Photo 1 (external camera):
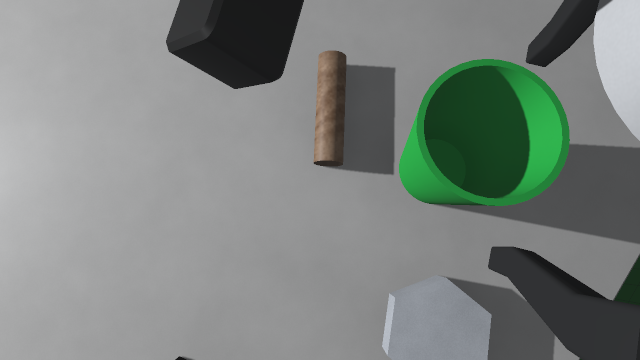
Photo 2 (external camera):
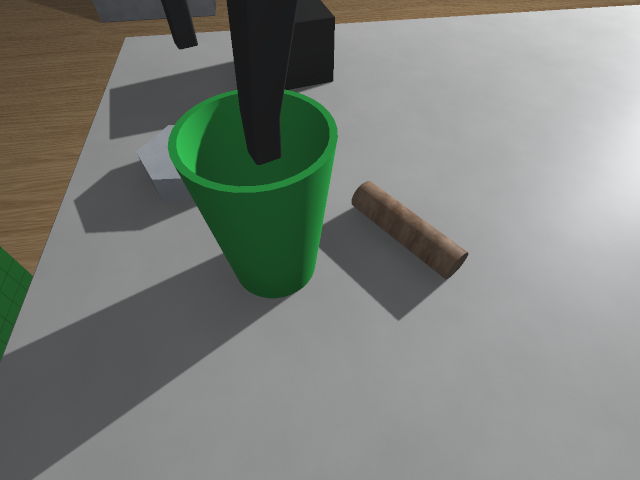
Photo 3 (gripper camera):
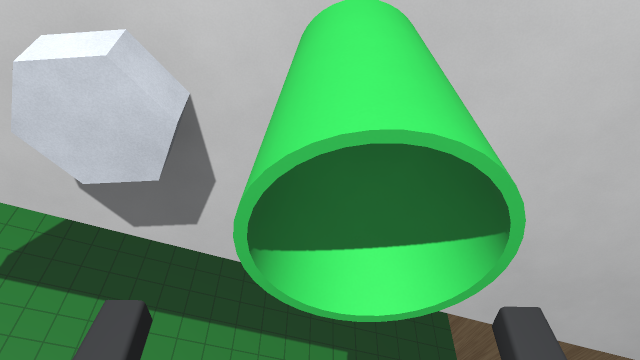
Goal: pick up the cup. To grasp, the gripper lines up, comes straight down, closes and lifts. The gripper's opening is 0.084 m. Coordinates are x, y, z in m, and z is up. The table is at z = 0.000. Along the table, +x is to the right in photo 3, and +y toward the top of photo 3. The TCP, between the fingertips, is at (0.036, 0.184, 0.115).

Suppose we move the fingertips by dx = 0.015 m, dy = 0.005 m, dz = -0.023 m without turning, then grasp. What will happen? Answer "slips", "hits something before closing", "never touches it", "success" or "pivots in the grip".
success
